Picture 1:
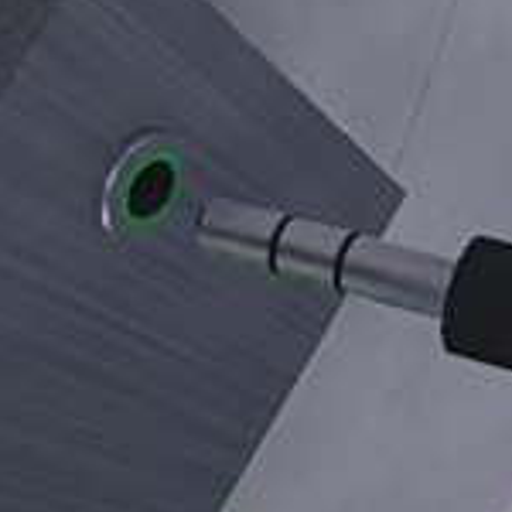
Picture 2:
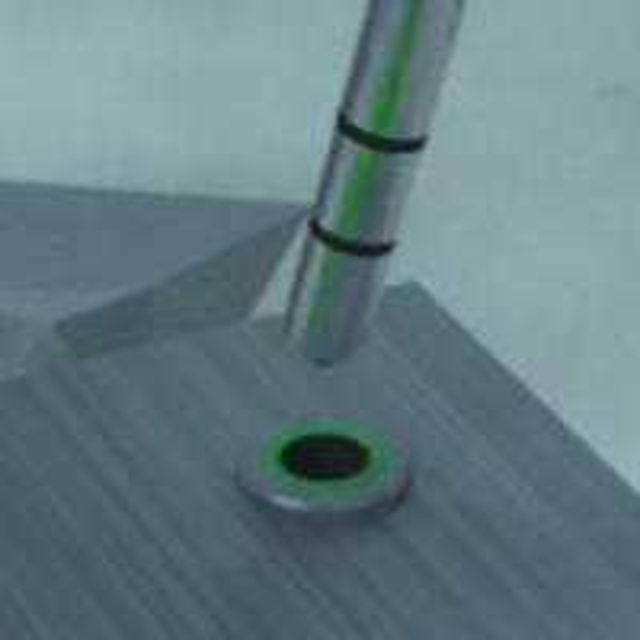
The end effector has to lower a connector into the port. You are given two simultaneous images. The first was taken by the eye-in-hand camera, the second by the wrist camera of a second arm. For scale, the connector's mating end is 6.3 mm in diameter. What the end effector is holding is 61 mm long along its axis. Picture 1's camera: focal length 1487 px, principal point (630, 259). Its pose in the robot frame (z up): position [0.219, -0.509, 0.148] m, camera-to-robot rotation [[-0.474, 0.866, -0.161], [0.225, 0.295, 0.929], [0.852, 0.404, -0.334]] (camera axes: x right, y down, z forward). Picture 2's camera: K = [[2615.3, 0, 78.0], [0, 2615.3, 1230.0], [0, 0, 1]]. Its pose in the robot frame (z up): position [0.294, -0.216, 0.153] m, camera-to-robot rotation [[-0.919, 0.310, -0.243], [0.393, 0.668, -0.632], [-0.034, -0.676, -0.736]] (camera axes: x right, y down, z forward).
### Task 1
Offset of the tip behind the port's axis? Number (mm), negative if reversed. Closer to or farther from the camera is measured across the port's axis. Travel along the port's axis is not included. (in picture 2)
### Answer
0.1
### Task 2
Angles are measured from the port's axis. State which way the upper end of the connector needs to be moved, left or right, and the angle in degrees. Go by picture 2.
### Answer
Left, 12.8 degrees
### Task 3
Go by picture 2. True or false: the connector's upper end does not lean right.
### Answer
false
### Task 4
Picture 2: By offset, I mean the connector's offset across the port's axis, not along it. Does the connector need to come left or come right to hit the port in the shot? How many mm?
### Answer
Right, 0.7 mm
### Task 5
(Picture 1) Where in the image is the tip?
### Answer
(206, 224)
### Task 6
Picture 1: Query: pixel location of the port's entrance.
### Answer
(150, 189)
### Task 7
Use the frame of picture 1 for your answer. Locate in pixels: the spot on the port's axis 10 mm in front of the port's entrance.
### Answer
(220, 225)
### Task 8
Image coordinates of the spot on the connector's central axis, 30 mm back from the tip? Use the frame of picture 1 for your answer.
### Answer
(466, 294)
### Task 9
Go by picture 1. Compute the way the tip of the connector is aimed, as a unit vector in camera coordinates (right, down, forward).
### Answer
[-0.95, -0.25, 0.21]
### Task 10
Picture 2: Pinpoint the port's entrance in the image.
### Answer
(324, 457)
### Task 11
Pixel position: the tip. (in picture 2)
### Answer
(319, 349)
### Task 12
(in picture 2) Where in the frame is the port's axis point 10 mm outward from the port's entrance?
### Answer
(329, 334)
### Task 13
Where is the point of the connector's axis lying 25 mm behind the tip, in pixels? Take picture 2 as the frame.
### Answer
(416, 6)
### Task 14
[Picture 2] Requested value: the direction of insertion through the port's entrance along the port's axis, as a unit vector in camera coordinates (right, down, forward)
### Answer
[0.03, 0.68, 0.74]
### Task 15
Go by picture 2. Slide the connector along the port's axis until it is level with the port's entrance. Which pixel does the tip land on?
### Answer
(315, 456)
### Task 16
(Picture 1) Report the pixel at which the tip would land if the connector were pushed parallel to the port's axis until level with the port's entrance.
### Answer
(146, 192)
